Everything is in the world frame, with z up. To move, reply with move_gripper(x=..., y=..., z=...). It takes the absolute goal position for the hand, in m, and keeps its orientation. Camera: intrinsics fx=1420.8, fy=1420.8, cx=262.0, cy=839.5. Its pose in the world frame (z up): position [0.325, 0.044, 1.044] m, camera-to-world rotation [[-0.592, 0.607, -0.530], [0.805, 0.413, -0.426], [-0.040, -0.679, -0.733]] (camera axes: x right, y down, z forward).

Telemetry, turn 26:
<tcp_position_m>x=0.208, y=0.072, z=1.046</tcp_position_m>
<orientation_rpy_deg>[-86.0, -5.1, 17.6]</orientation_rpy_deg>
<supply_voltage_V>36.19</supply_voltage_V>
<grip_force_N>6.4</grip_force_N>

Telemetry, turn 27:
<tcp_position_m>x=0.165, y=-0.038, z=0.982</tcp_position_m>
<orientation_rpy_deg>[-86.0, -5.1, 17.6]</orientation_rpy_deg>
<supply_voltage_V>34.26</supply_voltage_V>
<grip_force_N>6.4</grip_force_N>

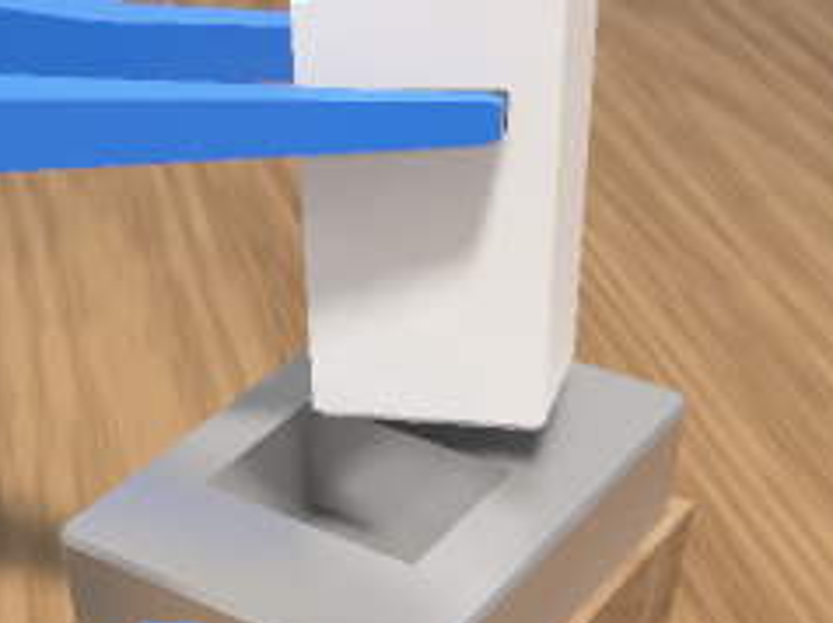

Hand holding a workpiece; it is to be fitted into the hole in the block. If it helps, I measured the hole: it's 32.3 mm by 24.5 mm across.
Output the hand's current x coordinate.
0.165 m
